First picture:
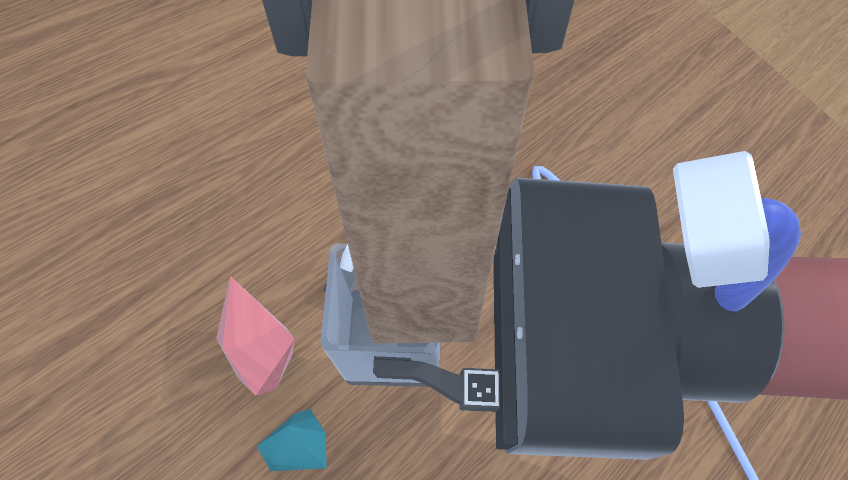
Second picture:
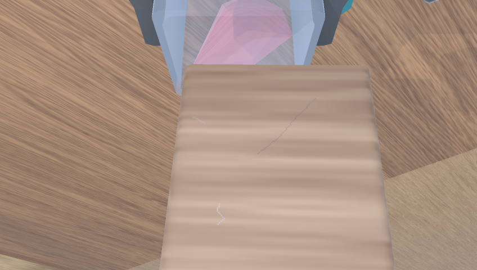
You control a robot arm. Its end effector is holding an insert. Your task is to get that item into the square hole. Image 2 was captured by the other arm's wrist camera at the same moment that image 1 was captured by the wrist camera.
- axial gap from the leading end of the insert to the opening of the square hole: 28.9 mm

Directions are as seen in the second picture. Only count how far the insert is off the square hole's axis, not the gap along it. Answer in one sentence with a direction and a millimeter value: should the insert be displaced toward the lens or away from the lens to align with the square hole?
It should be displaced 19.5 mm away from the lens.

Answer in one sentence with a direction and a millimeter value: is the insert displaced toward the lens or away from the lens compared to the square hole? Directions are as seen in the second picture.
It is displaced 19.5 mm toward the lens.
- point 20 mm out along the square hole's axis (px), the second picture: (238, 112)
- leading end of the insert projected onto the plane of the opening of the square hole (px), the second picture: (268, 23)
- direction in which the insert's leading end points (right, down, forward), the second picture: [0.04, -0.91, 0.41]

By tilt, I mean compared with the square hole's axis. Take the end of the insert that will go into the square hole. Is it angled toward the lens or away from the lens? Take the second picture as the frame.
Away from the lens

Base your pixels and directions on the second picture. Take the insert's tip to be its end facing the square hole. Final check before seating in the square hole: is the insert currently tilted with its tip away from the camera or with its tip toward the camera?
It is tilted with its tip 2° away from the camera.
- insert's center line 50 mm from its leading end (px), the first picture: (422, 236)
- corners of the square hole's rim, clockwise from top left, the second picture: (159, 16), (317, 16), (294, 94), (182, 94)
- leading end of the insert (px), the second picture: (272, 109)
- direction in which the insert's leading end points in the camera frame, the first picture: [0.00, 0.45, 0.89]
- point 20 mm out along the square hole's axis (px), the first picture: (377, 279)

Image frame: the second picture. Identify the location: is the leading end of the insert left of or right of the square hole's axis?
right
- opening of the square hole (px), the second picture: (238, 61)

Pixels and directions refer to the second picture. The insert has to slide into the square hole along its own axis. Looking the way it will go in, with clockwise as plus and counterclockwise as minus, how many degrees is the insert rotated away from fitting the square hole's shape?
-3°

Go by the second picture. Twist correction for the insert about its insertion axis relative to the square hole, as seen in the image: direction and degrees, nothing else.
clockwise 3°
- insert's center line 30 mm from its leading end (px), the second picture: (271, 223)
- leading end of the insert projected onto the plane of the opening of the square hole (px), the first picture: (425, 316)
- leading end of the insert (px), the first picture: (423, 293)

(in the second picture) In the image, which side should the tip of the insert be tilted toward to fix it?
Left
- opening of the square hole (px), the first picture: (381, 295)

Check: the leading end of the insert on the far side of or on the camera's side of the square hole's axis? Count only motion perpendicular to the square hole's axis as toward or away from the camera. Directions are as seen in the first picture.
camera's side

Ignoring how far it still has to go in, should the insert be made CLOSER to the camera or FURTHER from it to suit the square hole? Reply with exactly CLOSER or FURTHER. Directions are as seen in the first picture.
FURTHER

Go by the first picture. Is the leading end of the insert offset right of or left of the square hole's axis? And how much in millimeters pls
right, 17.3 mm
